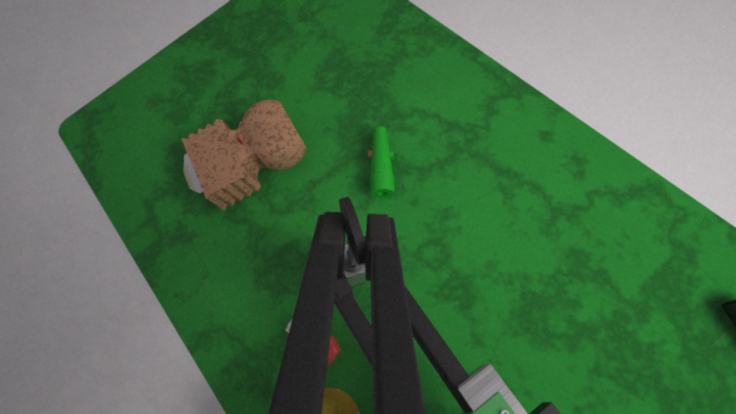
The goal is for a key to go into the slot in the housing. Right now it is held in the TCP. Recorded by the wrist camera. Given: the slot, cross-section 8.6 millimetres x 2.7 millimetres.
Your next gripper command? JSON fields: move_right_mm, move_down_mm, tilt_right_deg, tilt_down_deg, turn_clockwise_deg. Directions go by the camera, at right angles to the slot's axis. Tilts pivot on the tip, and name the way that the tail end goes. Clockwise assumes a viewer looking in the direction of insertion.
{"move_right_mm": -0.1, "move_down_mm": -0.1, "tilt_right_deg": 0, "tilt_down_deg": 0, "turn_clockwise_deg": 0}
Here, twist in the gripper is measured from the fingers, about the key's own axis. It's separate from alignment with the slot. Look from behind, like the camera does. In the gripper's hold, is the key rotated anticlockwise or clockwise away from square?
It's rotated anticlockwise by 20.2 degrees.
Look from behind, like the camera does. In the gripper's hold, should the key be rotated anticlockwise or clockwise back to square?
It should be rotated clockwise by 20.2 degrees.
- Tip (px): (351, 259)
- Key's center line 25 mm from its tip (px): (352, 245)
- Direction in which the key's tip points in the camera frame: [-0.05, 0.37, 0.93]
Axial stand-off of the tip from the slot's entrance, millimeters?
Unclear from nearly end-on: about 0 to 11 mm. A side view would help.
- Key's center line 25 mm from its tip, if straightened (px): (352, 245)
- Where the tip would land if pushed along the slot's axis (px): (351, 259)
